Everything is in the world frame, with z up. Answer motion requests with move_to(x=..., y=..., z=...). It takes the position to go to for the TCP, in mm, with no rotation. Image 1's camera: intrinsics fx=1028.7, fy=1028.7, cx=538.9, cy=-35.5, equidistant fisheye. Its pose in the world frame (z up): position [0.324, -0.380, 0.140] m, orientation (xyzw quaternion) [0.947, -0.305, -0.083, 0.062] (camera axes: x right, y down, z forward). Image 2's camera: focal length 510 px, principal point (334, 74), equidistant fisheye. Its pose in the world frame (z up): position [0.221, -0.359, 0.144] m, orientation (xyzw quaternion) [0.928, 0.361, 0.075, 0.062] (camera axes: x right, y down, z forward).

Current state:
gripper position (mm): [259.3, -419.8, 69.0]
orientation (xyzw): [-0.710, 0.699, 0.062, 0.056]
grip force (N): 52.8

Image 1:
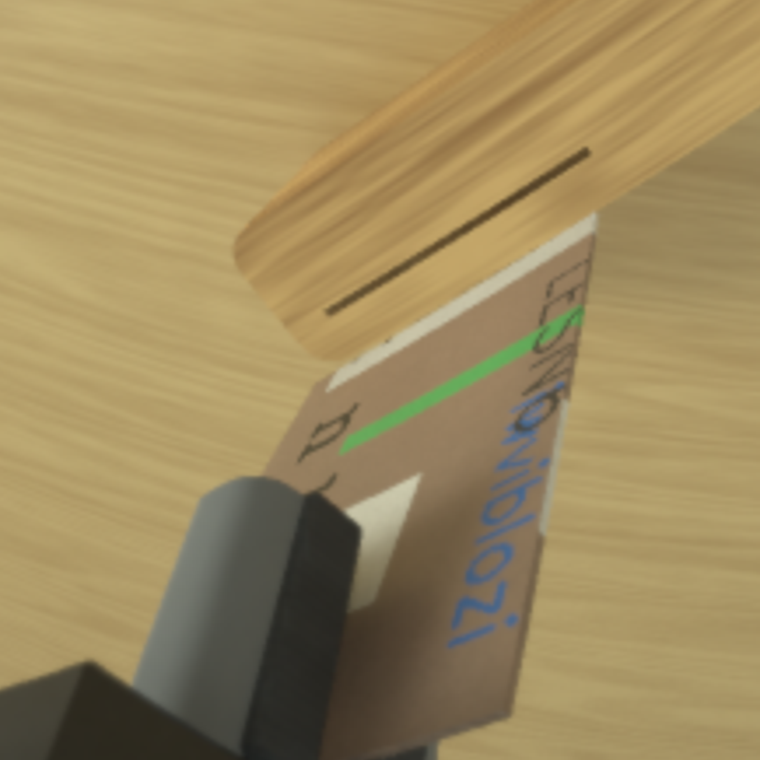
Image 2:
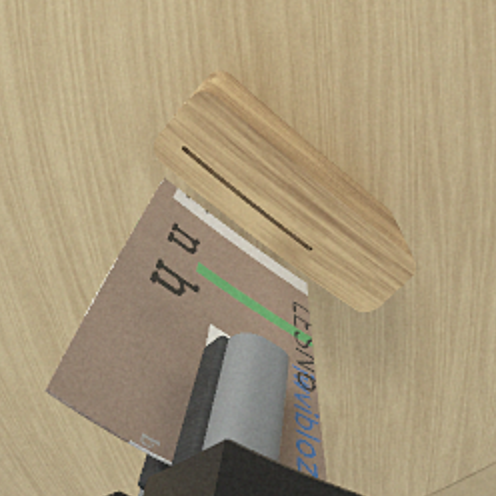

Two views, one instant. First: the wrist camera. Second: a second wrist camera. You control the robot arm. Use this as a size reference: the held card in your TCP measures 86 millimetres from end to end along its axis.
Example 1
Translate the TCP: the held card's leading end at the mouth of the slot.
move_to(x=258.9, y=-415.3, z=52.7)
